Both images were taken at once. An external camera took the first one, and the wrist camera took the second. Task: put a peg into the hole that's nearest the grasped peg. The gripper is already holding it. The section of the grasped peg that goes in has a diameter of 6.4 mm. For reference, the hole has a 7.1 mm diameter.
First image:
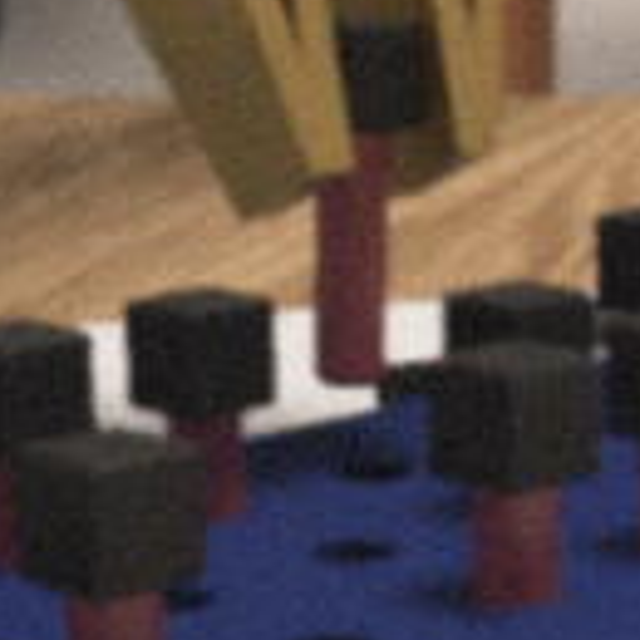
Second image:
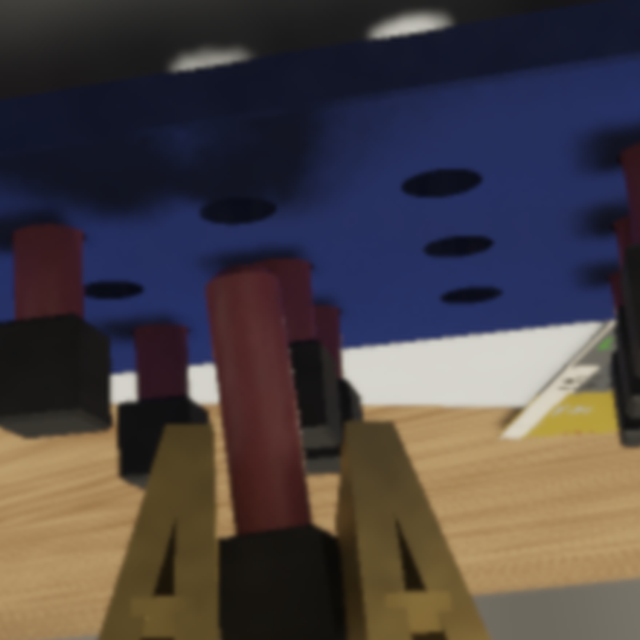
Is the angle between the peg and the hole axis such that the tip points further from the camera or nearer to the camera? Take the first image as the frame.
nearer
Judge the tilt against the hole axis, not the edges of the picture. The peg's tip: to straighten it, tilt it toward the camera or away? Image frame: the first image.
Away, by 2°.
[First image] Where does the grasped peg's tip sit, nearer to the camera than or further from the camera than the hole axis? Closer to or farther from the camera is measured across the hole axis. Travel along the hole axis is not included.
further
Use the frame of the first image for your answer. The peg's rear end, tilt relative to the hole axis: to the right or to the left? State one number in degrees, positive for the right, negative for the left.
+3
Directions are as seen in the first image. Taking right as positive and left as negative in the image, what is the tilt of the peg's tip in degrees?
-3°
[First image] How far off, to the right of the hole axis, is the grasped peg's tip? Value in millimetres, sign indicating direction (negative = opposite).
-1.9
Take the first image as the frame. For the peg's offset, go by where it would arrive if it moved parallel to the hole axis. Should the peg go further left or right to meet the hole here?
right
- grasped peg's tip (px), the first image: [348, 385]
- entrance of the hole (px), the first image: [373, 472]
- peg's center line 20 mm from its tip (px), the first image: [353, 155]
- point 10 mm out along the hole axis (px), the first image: [369, 358]
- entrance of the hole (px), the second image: [237, 211]
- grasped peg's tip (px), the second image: [240, 272]
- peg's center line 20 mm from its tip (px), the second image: [271, 506]
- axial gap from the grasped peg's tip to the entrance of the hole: 7.0 mm
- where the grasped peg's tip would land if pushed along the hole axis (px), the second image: [235, 196]
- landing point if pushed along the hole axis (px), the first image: [351, 464]
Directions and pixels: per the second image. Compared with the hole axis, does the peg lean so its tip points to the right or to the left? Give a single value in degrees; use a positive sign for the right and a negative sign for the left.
-4
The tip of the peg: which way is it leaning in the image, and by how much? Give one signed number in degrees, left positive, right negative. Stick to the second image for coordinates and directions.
4°
